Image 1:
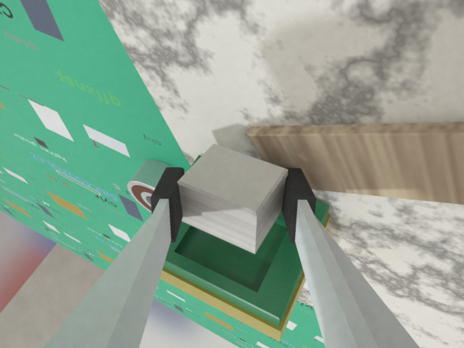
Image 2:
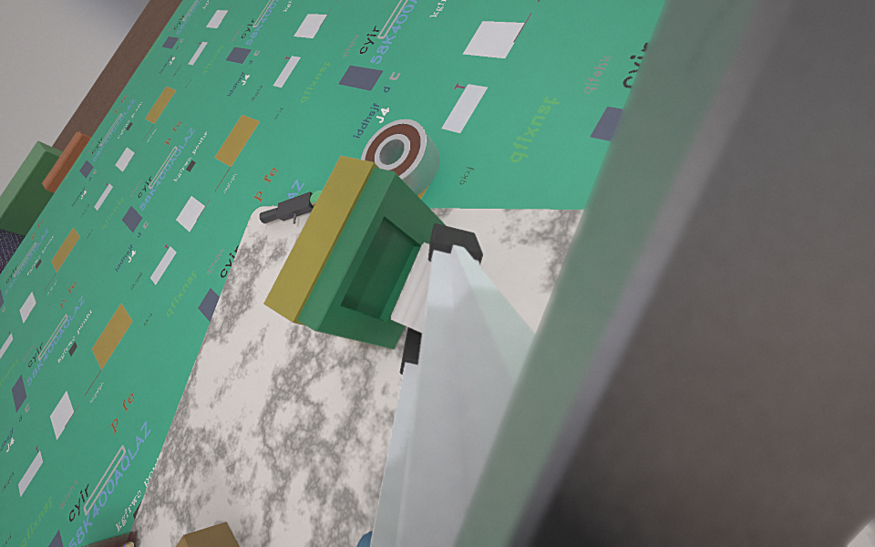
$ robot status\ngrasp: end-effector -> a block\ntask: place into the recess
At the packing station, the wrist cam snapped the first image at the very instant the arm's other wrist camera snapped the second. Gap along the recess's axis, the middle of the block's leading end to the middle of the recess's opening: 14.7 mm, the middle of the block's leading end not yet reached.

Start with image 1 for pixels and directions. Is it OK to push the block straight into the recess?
No. Swing the block's tail end 6° to the left and 12° toward the viewer, pivoting on its leading end. Then push it straight in.
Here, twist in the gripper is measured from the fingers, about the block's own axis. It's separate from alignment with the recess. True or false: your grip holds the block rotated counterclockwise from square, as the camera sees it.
False
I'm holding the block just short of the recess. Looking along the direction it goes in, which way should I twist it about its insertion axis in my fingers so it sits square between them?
Counterclockwise
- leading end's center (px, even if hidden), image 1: (233, 215)
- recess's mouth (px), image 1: (232, 237)
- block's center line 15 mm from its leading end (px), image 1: (233, 189)
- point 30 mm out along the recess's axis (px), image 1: (225, 202)
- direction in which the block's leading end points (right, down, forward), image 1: [0.01, 0.73, 0.68]
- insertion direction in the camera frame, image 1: [0.08, 0.56, 0.82]
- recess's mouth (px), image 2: (385, 273)
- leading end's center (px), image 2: (415, 286)
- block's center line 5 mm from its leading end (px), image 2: (426, 290)
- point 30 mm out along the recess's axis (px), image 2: (442, 297)
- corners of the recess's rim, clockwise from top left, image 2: (384, 215), (422, 246), (386, 322), (339, 305)
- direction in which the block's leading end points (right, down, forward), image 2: [-0.89, -0.33, 0.30]
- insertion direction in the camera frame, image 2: [-0.80, -0.31, 0.51]
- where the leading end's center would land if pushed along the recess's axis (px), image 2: (389, 275)
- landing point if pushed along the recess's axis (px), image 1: (236, 232)
